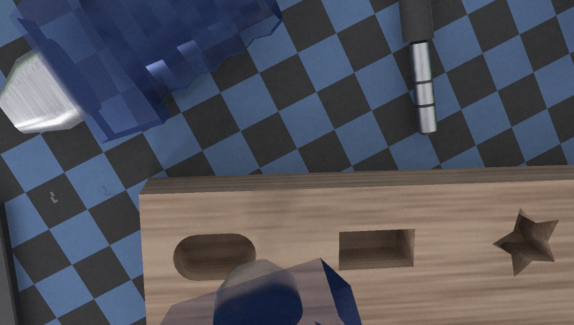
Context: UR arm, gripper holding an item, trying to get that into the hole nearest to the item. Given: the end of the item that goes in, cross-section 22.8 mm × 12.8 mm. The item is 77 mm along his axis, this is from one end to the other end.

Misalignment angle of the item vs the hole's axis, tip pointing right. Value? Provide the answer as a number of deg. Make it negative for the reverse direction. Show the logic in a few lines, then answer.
Tip at x=253, y=272
20 mm back along its center line: x=258, y=316
If it were straight, that would be at x=257, y=303
The difference has a component of 0.1 px right
At about 4.03 px/mm, that's 0.1 / 4.03 = 0.0 mm
Its tail end leans asin(0.0 / 20) = 0° that way
Answer: 0
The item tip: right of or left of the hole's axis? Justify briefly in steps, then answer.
Tip at x=253, y=272, hole at x=215, y=257
Gap along the axis ≈ 7.2 mm
Pushed straight in, it lands at x=251, y=262
Its miss has a component of 36.3 px right
Scale that way ≈ 3.4 px/mm
Offset = 36.3 / 3.4 = 10.7 mm
Answer: Right
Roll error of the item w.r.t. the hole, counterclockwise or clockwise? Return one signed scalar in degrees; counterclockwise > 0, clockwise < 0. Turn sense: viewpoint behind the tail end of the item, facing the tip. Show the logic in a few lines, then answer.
Across its tip, its midline runs from x=233, y=278 to x=273, y=265
Matched to the hole, that would run from x=231, y=273 to x=273, y=270
So it's rolled about 17° counterclockwise
Answer: +17
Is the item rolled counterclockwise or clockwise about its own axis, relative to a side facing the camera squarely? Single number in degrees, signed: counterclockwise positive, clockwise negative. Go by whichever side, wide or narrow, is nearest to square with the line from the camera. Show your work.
Across its tip, its midline runs from x=233, y=278 to x=273, y=265
Square to the camera, that would run from x=232, y=274 to x=273, y=269
So it's rolled about 12° counterclockwise
Answer: +12
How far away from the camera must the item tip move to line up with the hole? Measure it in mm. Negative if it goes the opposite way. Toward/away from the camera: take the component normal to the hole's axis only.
-2.5
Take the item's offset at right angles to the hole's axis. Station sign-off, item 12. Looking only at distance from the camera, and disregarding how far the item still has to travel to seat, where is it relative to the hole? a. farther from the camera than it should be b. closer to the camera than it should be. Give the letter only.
a
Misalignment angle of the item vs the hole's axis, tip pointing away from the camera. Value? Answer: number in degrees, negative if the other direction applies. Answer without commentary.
-10
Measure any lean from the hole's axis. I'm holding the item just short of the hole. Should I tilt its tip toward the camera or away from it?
Away from the camera.
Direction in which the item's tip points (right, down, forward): [-0.12, -0.37, 0.92]
